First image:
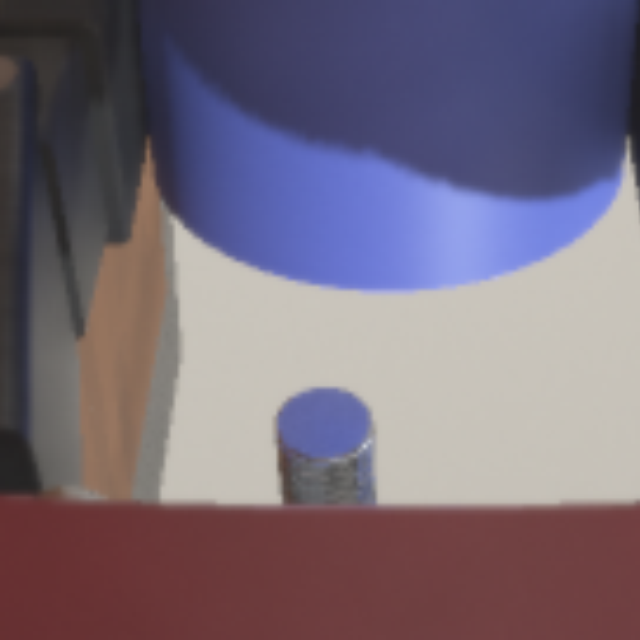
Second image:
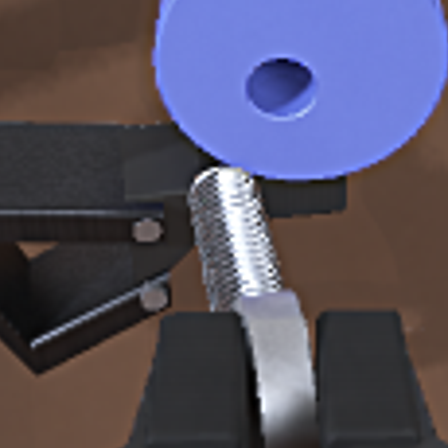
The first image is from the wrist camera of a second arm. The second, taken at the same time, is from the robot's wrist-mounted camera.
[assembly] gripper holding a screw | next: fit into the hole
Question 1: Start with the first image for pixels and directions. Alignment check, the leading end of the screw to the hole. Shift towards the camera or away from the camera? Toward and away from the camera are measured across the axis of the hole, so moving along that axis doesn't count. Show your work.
The first image: tip at (324, 422), hole at (339, 171)
The second image: tip at (223, 192), hole at (282, 89)
Let g be the gap along the axis, d the offset away from the first image's camera, and s the offset to the right in the first image
s ≈ -2.1 mm
In the first image it looks 24.8 mm out along the axis: 0.84 g - 0.54 d = 24.8
In the second image it looks -8.5 mm across the axis (right is positive): 1.0 d + 0.06 s = -8.5
Solving: g = 24.1 mm, d = -8.4 mm
Answer: Away

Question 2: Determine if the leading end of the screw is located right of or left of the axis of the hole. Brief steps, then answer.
Tip at (324, 422), hole at (339, 171)
Gap along the axis ≈ 24.1 mm
Pushed straight in, it lands at (317, 222)
Its miss has a component of 22.9 px left
Scale that way ≈ 10.98 px/mm
Offset = 22.9 / 10.98 = 2.1 mm
Answer: Left
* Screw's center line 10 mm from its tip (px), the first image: (327, 482)
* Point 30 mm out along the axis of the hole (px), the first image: (344, 409)
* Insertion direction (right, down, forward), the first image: [0.00, -0.90, -0.43]
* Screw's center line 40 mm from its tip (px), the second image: (269, 393)
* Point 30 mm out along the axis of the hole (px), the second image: (284, 207)
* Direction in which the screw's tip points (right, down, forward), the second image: [-0.19, -0.71, 0.68]
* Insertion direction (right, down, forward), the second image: [-0.04, -0.72, 0.69]
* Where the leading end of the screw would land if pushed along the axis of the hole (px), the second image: (227, 100)

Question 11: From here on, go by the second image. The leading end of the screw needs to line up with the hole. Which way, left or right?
Right

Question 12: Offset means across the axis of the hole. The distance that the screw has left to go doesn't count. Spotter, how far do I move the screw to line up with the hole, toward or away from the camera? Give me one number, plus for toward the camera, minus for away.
+1.9 mm
